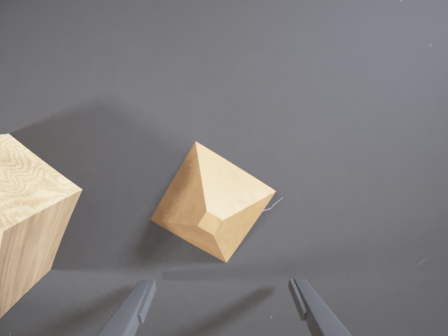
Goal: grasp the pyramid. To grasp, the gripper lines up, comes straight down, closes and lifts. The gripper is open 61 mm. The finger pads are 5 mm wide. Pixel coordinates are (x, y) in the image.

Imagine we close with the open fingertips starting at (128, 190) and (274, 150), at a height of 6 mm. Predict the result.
It slips out of the fingers as they lift.
